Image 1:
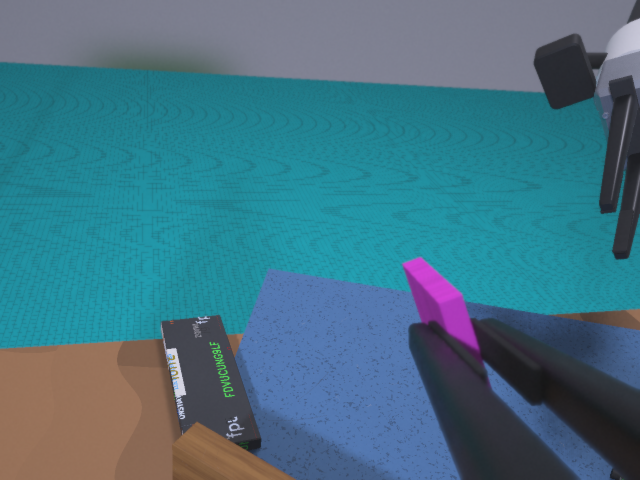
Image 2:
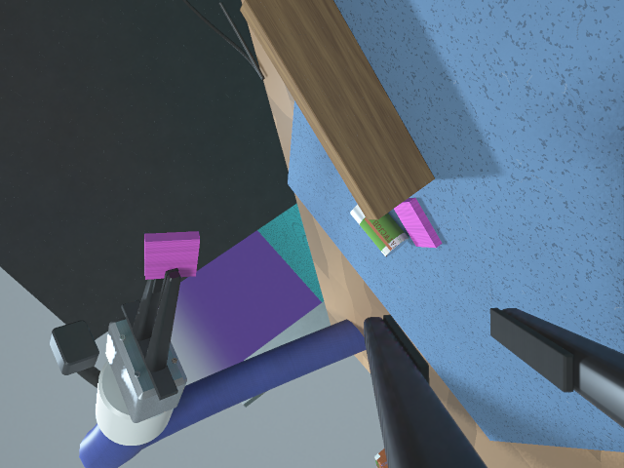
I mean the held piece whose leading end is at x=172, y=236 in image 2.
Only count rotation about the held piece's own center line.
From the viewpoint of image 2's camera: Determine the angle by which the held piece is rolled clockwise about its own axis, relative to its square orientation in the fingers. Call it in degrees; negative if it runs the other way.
17
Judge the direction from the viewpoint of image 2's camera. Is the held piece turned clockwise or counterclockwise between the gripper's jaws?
clockwise
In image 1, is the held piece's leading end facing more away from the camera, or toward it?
away
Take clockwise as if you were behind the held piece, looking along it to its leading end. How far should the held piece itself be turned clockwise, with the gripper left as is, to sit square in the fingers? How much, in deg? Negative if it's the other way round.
17
